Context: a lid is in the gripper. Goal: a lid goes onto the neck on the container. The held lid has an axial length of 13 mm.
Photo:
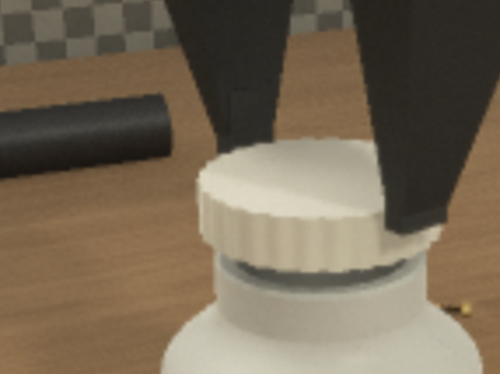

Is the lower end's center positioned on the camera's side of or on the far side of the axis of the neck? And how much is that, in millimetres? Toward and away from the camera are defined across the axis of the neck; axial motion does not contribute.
Unclear from this view: somewhere between 8.0 mm to the camera's side and 2.0 mm to the far side. A closer look or another angle would help.
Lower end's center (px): (320, 225)
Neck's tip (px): (320, 252)
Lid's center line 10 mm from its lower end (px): (320, 186)
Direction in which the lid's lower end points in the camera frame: [0.00, 0.89, 0.47]
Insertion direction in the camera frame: [0.00, 0.89, 0.47]
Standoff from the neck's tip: 7.1 mm
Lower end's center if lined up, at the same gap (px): (320, 225)
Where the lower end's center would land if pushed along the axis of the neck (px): (321, 253)
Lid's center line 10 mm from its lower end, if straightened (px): (320, 186)
